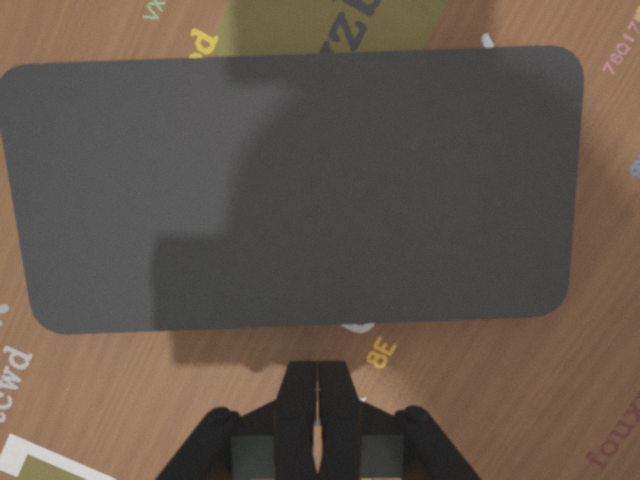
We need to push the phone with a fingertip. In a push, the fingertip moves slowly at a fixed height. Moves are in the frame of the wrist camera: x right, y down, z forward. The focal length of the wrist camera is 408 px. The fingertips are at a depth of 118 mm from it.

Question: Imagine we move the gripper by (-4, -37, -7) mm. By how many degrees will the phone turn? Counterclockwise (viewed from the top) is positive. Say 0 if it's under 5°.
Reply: 0

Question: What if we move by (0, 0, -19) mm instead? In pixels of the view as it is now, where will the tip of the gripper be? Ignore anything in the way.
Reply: (316, 404)

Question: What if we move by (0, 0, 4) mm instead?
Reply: (317, 370)
